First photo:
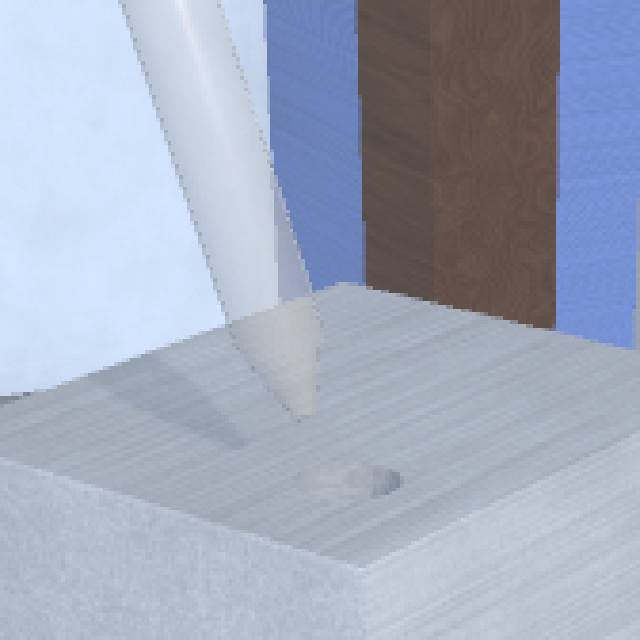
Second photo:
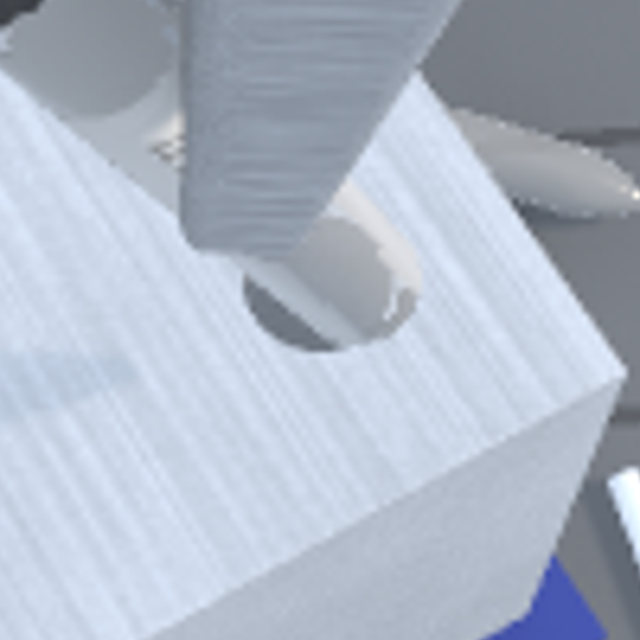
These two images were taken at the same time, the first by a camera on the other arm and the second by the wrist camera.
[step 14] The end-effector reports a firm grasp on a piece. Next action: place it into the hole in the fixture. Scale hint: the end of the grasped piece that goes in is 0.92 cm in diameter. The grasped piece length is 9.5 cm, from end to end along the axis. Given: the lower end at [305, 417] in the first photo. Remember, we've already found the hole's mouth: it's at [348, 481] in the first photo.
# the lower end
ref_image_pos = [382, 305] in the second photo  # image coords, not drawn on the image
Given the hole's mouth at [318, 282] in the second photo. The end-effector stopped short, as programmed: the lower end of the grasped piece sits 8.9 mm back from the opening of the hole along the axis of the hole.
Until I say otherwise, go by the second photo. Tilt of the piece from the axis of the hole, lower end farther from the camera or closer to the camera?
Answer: farther
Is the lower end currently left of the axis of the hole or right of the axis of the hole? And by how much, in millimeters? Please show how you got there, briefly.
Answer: Lower end at [382, 305], hole at [318, 282]
Gap along the axis ≈ 8.9 mm
Pushed straight in, it lands at [372, 352]
Its miss has a component of 66.5 px right
Scale that way ≈ 13.11 px/mm
Offset = 66.5 / 13.11 = 5.1 mm
So: 5.1 mm right
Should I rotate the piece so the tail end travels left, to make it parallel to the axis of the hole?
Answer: no
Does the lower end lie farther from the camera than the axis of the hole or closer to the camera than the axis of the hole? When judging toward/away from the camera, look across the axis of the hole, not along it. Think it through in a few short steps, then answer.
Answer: The second photo: lower end at [382, 305], hole at [318, 282]
The first photo: lower end at [305, 417], hole at [348, 481]
Let g be the gap along the axis, d the offset away from the second photo's camera, and s the offset to the right in the second photo
s ≈ 5.1 mm
In the second photo it looks -0.9 mm out along the axis: 0.41 g + 0.91 d - 0.02 s = -0.9
In the first photo it looks 6.4 mm out along the axis: 0.94 g + 0.05 d - 0.35 s = 6.4
Solving: g = 9.0 mm, d = -4.9 mm
So: closer
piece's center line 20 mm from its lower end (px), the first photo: [240, 218]
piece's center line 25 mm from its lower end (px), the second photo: [302, 229]
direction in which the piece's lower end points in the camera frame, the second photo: [0.30, 0.18, 0.94]
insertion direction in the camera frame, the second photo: [0.01, 0.38, 0.93]
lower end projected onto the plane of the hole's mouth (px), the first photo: [309, 501]
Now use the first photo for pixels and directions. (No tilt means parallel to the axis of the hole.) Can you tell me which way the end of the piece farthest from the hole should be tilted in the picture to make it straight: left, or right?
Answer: Right
